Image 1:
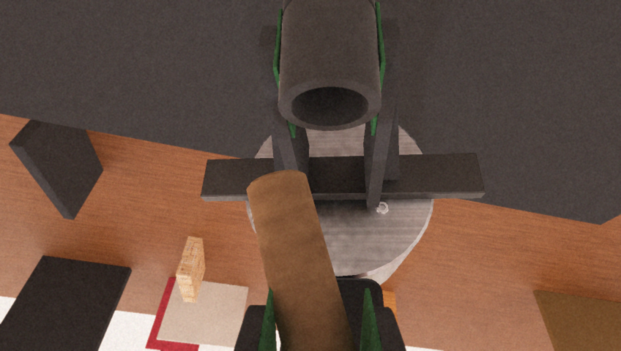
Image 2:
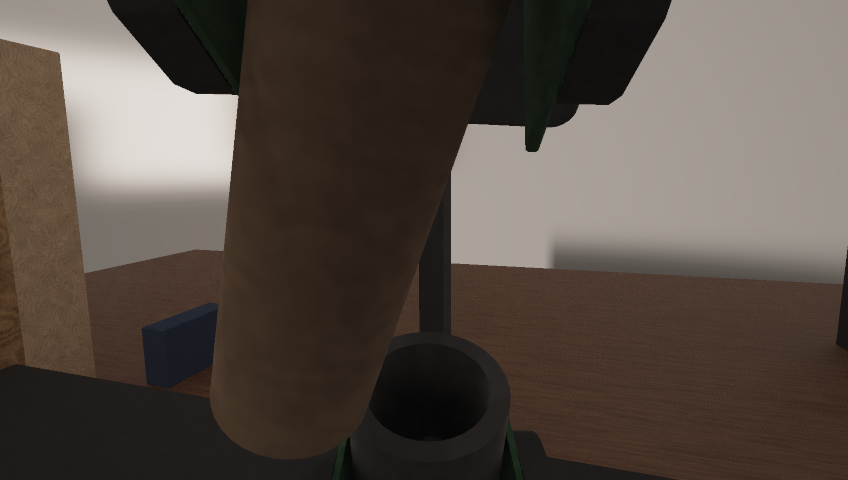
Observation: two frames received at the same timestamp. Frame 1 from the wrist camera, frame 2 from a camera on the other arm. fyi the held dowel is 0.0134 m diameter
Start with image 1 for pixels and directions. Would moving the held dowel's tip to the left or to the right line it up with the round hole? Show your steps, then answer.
Tip at (276, 181), round hole at (329, 108)
Gap along the axis ≈ 11.2 mm
Pushed straight in, it lands at (278, 134)
Its miss has a component of 50.0 px to the left
Scale that way ≈ 4.69 px/mm
Offset = 50.0 / 4.69 = 10.7 mm
Answer: right
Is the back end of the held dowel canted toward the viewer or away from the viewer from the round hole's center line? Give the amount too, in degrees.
toward, 1°
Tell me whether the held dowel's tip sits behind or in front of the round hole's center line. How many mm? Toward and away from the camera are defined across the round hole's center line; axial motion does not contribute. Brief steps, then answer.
Image 1: tip at (276, 181), round hole at (329, 108)
Image 2: tip at (292, 392), round hole at (428, 386)
Let g be the gap along the axis, d the offset away from image 1's camera, and s the offset to the right in image 1
s ≈ -10.7 mm
In image 1 it looks 15.4 mm out along the axis: 0.87 g + 0.49 d + 0.05 s = 15.4
In image 2 it looks -0.8 mm out along the axis: 0.68 g - 0.73 d - 0.08 s = -0.8
Solving: g = 11.2 mm, d = 12.7 mm
Answer: behind, 12.7 mm
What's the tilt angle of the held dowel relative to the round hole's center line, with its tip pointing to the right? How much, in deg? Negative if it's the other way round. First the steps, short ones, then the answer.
Tip at (276, 181)
30 mm back along its center line: (313, 325)
If it were straight, that would be at (268, 331)
The difference has a component of 44.1 px to the right
At about 5.26 px/mm, that's 44.1 / 5.26 = 8.4 mm
Its back end leans asin(8.4 / 30) = 16° that way, so its tip points to the left
Answer: -16
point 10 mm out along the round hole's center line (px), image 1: (329, 156)
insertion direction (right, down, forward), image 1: [0.01, -0.95, 0.32]
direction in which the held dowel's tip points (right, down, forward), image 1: [-0.27, -0.91, 0.32]
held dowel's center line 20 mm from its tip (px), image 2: (337, 195)
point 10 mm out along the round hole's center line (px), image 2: (429, 322)
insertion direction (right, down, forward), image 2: [-0.01, 0.88, 0.47]
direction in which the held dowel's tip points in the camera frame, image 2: [-0.29, 0.84, 0.47]
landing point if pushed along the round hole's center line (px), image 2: (307, 471)
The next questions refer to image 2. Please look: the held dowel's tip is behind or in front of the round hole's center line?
in front
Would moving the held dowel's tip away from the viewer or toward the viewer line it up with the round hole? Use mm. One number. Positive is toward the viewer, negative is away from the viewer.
-9.1
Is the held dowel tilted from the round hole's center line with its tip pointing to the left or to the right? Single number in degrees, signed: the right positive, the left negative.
-16
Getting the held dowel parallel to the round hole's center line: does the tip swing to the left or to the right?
right
